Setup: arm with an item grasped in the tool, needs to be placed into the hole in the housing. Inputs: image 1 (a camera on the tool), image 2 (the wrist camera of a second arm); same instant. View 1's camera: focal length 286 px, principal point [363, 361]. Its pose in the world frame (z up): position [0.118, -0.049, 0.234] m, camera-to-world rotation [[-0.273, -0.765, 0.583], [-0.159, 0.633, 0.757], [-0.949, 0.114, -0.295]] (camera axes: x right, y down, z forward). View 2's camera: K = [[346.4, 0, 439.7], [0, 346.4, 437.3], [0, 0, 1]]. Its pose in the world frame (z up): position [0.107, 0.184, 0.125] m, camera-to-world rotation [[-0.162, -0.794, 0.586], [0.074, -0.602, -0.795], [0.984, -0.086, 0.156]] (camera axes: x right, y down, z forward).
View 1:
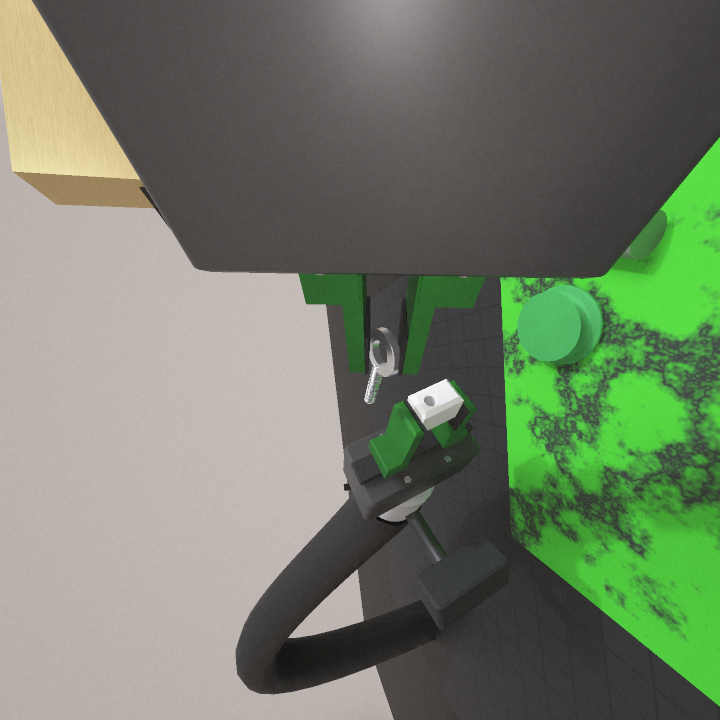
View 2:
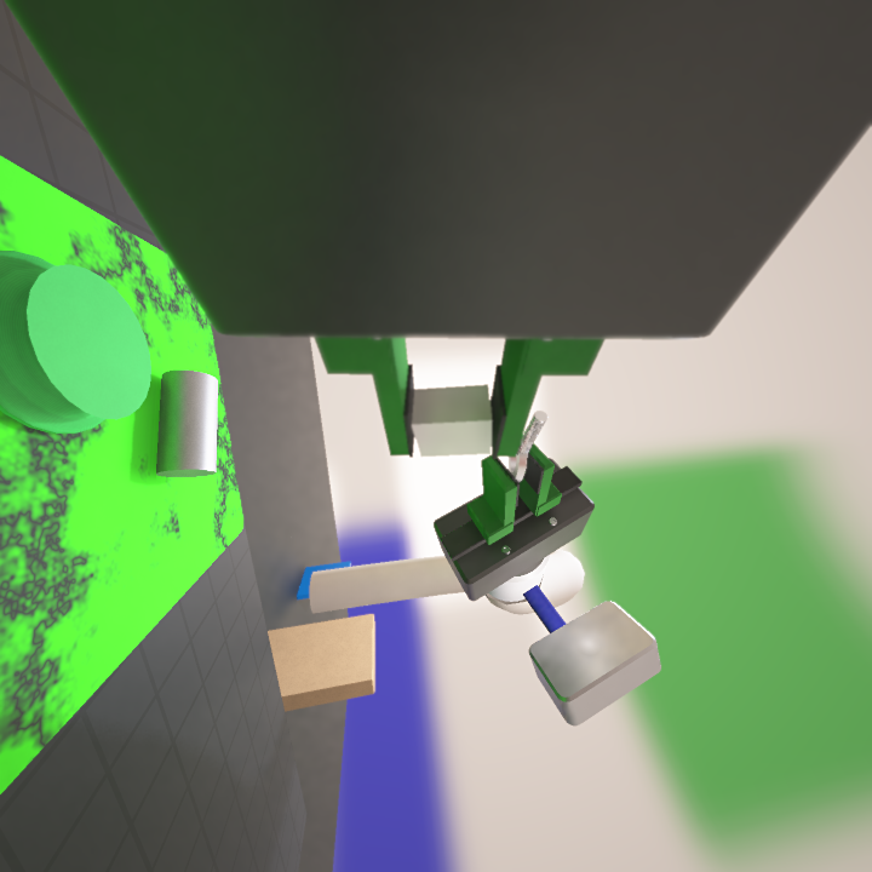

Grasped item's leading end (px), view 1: [369, 399]
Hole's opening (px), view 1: [430, 400]
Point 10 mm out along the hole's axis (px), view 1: [433, 390]
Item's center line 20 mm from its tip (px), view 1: [376, 375]
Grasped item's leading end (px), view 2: [540, 415]
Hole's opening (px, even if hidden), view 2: [467, 442]
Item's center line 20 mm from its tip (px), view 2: [526, 442]
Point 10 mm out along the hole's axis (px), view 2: [468, 456]
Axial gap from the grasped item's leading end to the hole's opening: 2.9 mm
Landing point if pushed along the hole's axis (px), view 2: [541, 411]
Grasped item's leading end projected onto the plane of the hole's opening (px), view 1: [369, 402]

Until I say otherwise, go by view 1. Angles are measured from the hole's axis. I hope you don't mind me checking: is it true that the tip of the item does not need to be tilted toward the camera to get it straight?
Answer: Yes

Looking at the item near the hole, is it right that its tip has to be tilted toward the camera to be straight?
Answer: No

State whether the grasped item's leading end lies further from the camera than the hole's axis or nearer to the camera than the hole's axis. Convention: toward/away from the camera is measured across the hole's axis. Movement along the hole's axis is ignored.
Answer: Nearer

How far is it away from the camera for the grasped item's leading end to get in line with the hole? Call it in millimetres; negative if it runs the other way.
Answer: +8.4
